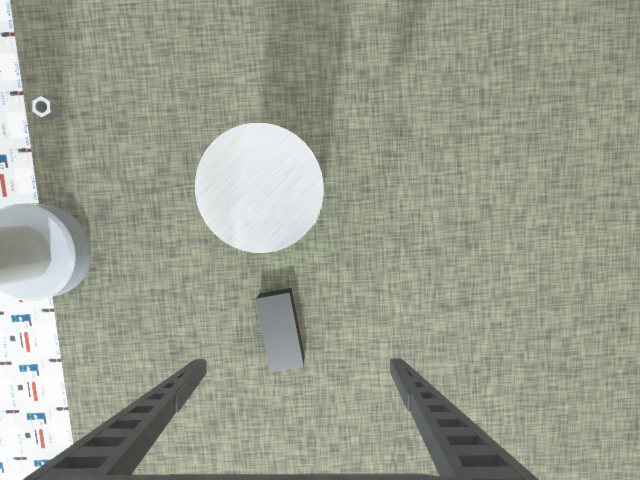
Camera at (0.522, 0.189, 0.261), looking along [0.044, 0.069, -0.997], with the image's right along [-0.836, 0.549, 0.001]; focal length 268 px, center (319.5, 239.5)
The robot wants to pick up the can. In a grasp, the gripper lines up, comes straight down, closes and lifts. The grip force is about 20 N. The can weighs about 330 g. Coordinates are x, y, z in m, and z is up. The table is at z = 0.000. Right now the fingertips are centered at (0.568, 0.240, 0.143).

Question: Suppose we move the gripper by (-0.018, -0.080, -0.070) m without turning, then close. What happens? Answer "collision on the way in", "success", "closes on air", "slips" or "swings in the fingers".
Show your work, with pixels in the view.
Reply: Open fingertips: (203, 205) and (324, 204)
Their height above the table: 0.073 m
Way in: clear.
The fingers overlap it by 0.049 m from their tips.
Width at the pads: 0.065 m
Once gripped, the pads press on it about 5° from head-on.
Weight: about 330 g
Center of mass: (277, 198), 0.006 m horizontally from the middle of where it's gripped
The pads can hold that.
Answer: success
